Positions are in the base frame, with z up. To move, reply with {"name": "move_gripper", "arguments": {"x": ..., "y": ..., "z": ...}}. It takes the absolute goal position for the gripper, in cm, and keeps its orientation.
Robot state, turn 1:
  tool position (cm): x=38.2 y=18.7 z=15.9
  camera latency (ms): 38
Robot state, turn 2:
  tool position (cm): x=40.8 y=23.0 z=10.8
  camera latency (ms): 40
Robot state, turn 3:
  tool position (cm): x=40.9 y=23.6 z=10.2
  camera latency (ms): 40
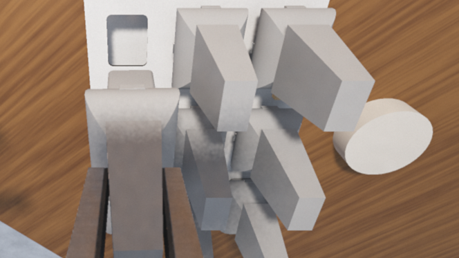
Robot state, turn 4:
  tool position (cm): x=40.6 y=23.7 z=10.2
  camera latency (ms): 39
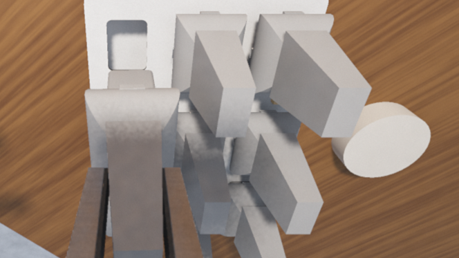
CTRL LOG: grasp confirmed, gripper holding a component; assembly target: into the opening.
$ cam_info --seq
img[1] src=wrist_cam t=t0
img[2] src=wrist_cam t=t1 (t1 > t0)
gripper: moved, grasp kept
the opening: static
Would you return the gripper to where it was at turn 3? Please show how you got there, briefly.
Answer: Now at x=40.6 y=23.7 z=10.2
Move by x=0.3 y=-0.1 z=0.0
x: 40.6 + 0.3 = 40.9
y: 23.7 - 0.1 = 23.6
z: 10.2 + 0.0 = 10.2
Answer: {"name": "move_gripper", "arguments": {"x": 40.9, "y": 23.6, "z": 10.2}}
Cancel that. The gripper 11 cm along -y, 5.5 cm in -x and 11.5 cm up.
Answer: {"name": "move_gripper", "arguments": {"x": 35.1, "y": 12.7, "z": 21.7}}
